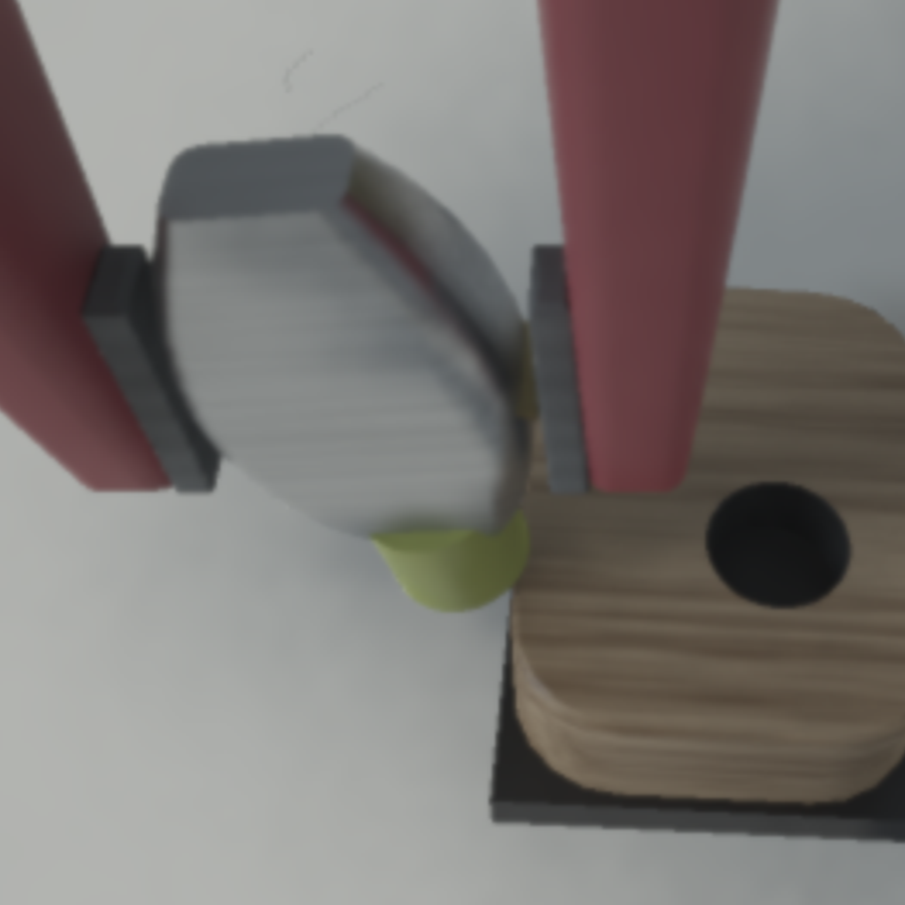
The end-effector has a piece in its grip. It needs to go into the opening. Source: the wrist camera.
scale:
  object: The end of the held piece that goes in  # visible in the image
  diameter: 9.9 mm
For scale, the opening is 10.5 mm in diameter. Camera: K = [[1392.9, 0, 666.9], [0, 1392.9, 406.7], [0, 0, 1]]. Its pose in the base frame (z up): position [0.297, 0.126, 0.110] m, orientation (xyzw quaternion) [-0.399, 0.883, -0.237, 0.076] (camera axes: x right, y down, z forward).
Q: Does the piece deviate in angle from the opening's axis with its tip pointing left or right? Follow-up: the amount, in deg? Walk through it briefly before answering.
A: Tip at (464, 552)
30 mm back along its center line: (322, 296)
If it were straight, that would be at (431, 280)
The difference has a component of 107.1 px left
At about 18.57 px/mm, that's 107.1 / 18.57 = 5.8 mm
Its back end leans asin(5.8 / 30) = 11° that way, so its tip points right
Answer: 11° right
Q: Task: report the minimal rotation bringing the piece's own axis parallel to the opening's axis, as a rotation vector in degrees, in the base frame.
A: [9, -6, -1]
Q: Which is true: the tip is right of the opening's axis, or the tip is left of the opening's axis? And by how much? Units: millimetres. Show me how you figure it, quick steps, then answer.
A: Tip at (464, 552), opening at (778, 543)
Gap along the axis ≈ 1.2 mm
Pushed straight in, it lands at (465, 561)
Its miss has a component of 311.1 px left
Scale that way ≈ 13.63 px/mm
Offset = 311.1 / 13.63 = 22.8 mm
Answer: 22.8 mm left
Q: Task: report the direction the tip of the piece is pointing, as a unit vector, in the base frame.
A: [-0.19, -0.08, -0.98]
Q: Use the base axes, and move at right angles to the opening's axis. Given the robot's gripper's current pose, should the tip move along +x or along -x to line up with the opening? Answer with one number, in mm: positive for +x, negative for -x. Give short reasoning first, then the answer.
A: Move right ≈ 22.8 mm, along [-0.71, -0.71, 0.00]
Move farther from the camera ≈ 3.2 mm, along [0.70, -0.70, -0.12]
x: 22.8 × -0.71 + 3.2 × 0.7 = -13.9 mm
Answer: -13.9
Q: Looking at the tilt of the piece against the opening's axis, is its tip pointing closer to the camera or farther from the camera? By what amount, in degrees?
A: 2° farther
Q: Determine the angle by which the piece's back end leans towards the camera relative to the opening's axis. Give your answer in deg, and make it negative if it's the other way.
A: 2
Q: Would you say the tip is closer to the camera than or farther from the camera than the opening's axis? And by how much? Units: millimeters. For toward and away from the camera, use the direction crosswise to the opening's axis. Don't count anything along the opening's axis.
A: 3.2 mm closer
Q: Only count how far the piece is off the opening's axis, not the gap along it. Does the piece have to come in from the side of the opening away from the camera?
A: No
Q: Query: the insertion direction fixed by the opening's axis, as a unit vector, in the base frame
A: [-0.08, 0.08, -0.99]
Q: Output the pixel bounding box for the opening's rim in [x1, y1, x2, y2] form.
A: [708, 483, 848, 606]
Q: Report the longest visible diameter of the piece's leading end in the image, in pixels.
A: 132
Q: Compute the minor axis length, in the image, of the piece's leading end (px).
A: 110
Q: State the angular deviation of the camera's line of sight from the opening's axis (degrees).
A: 31
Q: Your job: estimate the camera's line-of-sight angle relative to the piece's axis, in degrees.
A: 32
